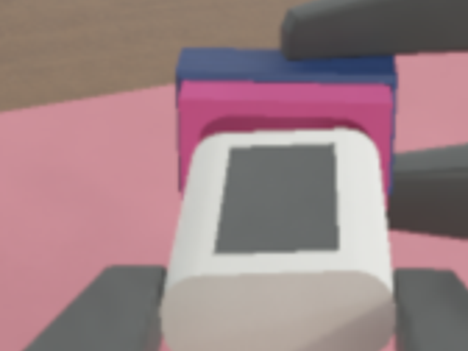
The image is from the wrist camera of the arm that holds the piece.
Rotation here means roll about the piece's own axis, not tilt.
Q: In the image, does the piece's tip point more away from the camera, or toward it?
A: Away
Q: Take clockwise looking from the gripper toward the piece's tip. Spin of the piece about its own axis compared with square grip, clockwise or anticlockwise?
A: Anticlockwise
